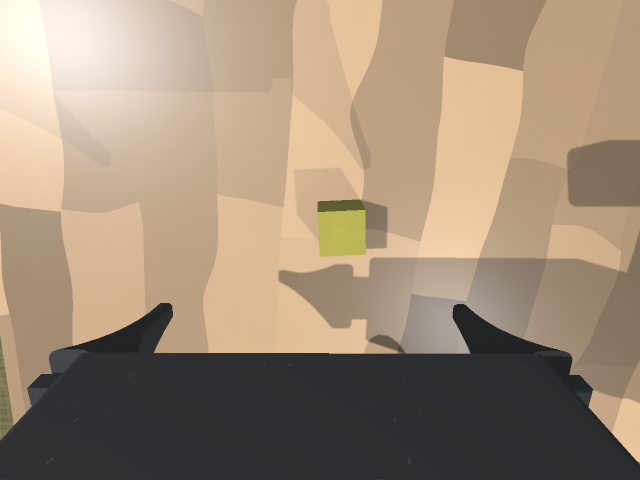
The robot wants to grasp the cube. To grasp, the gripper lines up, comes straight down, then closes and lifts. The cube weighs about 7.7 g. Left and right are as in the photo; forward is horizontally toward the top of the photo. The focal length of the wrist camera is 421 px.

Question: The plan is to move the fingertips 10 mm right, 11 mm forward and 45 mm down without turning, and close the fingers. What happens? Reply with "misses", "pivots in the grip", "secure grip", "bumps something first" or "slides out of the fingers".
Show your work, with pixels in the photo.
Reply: Open fingertips: (225, 240) and (447, 242)
Their height above the table: 16 mm
Way in: clear.
The fingers overlap it by 5 mm from their tips.
Width at the pads: 20 mm
Once gripped, the pads press on it head-on.
Weight: about 7.7 g
Center of mass: (340, 227), 5 mm horizontally from the middle of where it's gripped
The pads can hold that.
Answer: secure grip
